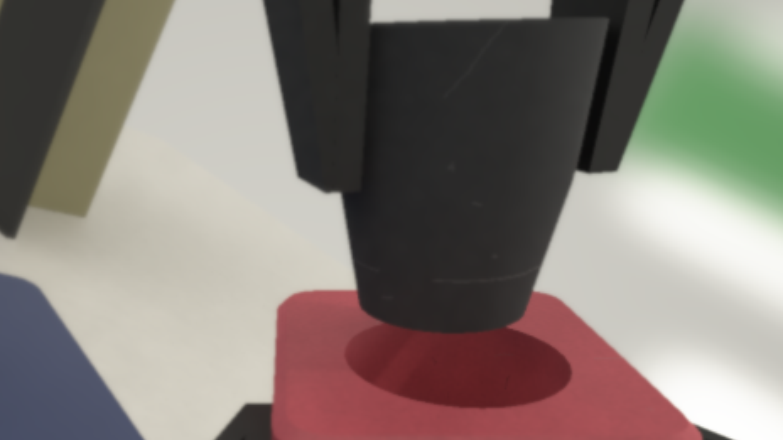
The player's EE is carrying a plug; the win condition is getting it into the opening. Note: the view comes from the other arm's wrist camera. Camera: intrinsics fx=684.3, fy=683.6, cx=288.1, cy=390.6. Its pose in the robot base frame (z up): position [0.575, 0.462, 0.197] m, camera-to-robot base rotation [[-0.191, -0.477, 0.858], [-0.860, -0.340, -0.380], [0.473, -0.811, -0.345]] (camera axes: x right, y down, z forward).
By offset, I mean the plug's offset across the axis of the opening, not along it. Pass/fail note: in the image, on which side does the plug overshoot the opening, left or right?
Left

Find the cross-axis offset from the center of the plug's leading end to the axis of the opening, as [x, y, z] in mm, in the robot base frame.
[-5.9, -0.2, 0.4]

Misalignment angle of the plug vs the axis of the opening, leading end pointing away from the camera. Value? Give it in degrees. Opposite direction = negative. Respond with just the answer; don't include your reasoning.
1

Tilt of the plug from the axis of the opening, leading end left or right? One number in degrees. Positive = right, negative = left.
1

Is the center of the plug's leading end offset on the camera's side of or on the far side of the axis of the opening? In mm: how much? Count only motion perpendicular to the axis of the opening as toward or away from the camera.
5.2 mm to the far side

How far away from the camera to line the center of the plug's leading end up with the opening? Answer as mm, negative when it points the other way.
-5.2

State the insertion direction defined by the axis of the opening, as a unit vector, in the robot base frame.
[-0.04, -0.47, -0.88]

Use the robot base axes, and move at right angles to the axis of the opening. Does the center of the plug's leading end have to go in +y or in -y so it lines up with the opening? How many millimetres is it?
0.2 mm -y
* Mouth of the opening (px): (454, 356)
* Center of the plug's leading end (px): (440, 302)
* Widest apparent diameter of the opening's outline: 228 px
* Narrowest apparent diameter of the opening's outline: 88 px
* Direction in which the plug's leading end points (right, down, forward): [0.02, 0.89, 0.45]
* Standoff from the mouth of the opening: 6.0 mm
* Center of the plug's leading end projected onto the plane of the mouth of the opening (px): (436, 341)
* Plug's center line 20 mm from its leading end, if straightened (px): (455, 159)
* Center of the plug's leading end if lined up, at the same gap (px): (459, 316)
